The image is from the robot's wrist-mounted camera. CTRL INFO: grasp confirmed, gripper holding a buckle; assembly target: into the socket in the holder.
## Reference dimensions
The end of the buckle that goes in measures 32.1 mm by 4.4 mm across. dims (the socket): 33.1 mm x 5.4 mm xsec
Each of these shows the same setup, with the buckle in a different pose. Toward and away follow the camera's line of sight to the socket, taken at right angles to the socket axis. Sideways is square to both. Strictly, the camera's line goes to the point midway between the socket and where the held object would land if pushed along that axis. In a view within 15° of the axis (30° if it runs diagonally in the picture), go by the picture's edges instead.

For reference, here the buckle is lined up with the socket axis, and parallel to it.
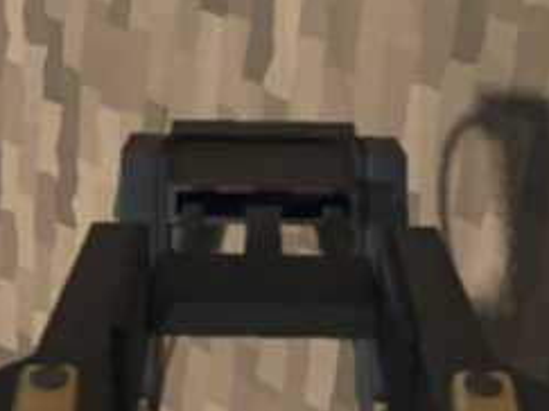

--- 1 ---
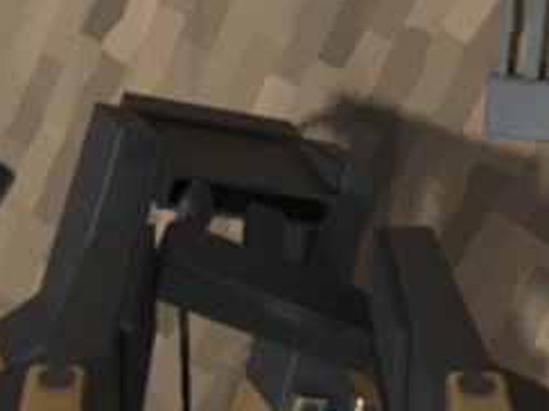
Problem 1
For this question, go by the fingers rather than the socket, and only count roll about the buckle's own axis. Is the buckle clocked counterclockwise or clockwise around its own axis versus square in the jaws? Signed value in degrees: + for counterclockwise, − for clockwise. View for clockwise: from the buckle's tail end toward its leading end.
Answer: -21.6

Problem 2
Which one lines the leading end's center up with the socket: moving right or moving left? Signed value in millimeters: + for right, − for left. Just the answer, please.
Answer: 0

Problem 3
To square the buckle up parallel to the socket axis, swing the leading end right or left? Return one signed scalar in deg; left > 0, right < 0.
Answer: 13.3

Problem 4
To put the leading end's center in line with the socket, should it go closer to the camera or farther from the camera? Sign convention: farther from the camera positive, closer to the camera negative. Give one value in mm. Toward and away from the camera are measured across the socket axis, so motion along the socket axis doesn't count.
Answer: 0

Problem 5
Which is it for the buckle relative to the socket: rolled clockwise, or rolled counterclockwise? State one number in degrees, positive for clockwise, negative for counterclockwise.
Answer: 4.4
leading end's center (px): (263, 216)
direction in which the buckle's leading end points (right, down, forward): [0.01, -0.28, 0.96]

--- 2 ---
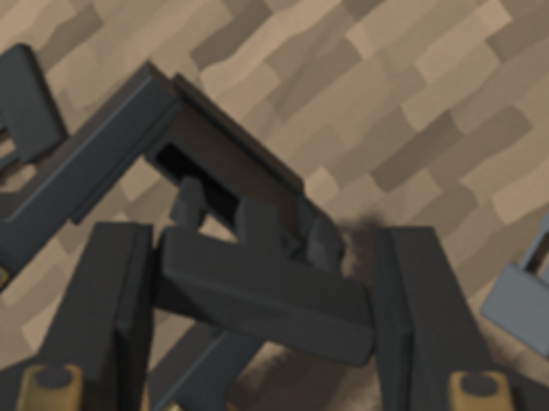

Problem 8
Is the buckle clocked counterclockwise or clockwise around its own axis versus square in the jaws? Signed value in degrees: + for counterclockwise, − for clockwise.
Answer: -19.3

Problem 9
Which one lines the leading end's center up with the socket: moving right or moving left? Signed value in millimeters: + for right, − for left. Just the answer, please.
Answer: -6

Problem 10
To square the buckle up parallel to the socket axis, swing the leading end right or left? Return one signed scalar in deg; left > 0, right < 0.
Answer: -1.8

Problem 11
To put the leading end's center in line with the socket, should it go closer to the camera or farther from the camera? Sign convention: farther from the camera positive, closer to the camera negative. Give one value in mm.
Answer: 7

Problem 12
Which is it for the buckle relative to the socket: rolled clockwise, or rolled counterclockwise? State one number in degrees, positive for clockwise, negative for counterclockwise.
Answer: -22.9
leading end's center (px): (255, 209)
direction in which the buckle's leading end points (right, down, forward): [-0.03, -0.33, 0.94]

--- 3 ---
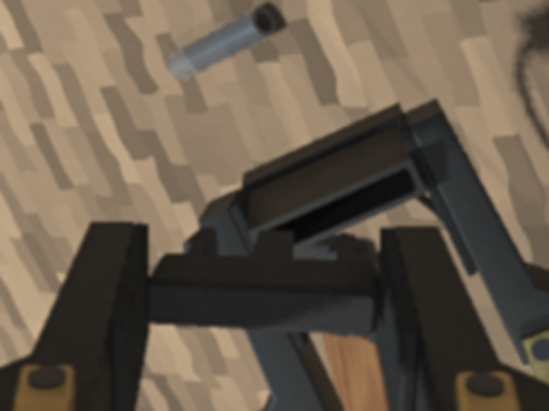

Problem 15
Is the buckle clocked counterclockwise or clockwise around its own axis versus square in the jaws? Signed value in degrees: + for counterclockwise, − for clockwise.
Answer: -0.4

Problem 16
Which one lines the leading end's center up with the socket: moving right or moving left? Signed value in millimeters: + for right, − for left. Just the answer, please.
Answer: 12

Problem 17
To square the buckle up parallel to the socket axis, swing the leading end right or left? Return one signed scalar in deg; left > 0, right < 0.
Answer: 3.1

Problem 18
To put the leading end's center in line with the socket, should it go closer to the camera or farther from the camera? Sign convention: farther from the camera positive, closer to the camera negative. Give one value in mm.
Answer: 2

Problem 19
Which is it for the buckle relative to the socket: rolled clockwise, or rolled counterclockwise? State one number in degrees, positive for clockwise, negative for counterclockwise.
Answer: 27.1
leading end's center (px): (276, 241)
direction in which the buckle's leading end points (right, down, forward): [0.09, -0.11, 0.99]

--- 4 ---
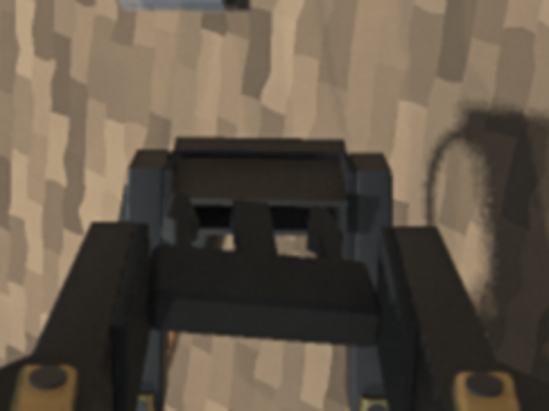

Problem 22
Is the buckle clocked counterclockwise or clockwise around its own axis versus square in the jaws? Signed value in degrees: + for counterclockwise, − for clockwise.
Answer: -7.1

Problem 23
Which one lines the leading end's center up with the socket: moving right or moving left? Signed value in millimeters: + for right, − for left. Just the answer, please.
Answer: 2

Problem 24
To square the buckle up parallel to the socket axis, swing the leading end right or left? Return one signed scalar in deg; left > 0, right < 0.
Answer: -4.8

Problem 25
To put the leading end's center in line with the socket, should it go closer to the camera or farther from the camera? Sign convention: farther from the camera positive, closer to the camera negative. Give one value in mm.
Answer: 11

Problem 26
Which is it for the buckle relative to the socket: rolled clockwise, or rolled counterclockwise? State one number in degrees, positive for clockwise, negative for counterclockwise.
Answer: 7.0
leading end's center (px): (248, 210)
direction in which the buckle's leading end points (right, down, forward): [-0.07, -0.32, 0.94]

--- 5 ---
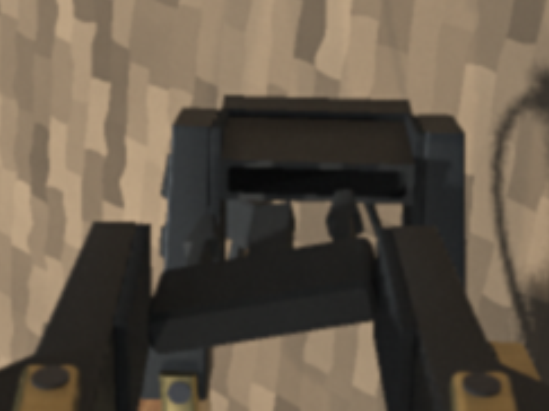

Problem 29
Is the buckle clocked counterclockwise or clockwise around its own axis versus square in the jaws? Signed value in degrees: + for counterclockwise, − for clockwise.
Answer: 14.0

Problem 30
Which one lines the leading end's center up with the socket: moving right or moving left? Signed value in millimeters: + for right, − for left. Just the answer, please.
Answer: 7

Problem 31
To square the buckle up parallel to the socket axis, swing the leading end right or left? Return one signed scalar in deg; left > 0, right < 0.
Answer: 2.5

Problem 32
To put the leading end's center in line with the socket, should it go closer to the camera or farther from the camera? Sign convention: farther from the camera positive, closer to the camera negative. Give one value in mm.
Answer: -5

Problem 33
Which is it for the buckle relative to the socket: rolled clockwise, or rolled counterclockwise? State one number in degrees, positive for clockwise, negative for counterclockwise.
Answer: -13.9
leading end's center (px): (276, 213)
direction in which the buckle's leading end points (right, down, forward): [0.09, -0.30, 0.95]

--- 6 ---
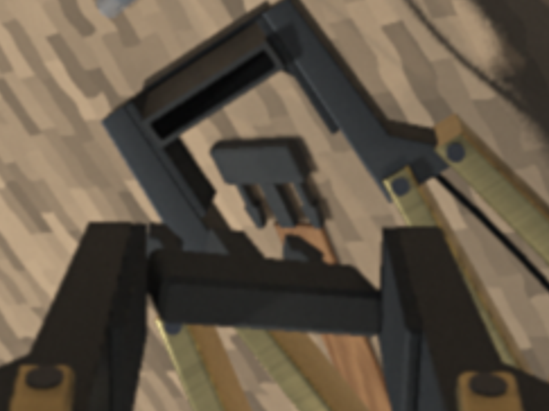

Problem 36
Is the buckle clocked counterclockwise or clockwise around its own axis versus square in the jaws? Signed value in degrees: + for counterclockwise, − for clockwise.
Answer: -7.9

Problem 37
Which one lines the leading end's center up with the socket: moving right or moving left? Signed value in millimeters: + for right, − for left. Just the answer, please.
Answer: -5

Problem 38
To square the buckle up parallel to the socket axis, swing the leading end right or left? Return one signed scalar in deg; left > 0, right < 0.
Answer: -12.7

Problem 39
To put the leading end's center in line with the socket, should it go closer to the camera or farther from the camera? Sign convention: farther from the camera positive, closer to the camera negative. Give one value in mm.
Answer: -7

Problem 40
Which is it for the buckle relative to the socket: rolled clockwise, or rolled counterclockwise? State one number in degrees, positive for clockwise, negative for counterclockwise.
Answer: 44.0
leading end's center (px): (224, 239)
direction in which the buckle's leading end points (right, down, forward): [-0.22, -0.13, 0.97]
